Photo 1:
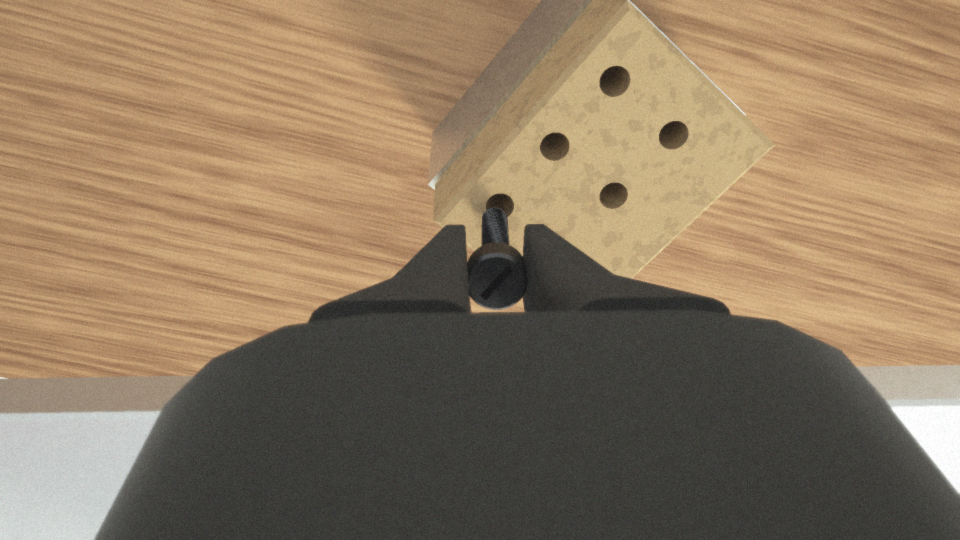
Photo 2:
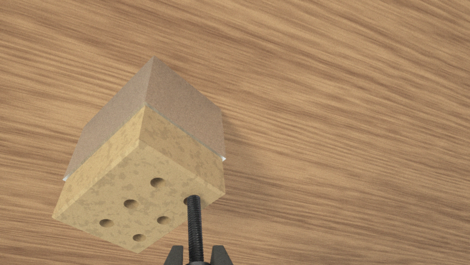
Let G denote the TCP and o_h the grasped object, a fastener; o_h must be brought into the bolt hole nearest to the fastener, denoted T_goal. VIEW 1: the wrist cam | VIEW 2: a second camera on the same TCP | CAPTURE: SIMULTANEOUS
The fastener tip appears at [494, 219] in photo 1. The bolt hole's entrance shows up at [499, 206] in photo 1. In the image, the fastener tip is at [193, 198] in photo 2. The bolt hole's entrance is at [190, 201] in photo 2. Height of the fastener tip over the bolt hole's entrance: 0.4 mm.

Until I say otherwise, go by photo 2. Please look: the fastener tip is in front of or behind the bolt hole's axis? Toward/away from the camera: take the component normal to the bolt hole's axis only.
in front
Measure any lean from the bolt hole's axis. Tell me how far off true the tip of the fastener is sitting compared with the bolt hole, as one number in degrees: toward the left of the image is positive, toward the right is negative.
2.4°
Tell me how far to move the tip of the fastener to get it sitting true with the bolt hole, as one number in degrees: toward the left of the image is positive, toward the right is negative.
-2.4°
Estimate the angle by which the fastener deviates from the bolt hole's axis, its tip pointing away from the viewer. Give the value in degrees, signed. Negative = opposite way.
-6.9
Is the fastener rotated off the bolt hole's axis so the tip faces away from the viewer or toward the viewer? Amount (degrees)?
6.9° toward
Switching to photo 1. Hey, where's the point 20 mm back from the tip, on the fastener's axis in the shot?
[495, 257]
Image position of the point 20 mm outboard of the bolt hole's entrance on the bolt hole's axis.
[507, 255]
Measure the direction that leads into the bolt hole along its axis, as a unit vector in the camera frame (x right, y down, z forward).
[-0.03, -0.49, 0.87]
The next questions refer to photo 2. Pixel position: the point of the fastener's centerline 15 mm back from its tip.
[195, 236]
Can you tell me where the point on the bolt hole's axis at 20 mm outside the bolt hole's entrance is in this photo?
[190, 249]
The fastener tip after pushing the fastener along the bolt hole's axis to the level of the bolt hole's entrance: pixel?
[193, 197]
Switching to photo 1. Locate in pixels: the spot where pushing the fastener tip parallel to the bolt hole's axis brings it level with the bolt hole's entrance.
[494, 218]
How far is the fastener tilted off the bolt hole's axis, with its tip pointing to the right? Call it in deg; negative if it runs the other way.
1.7
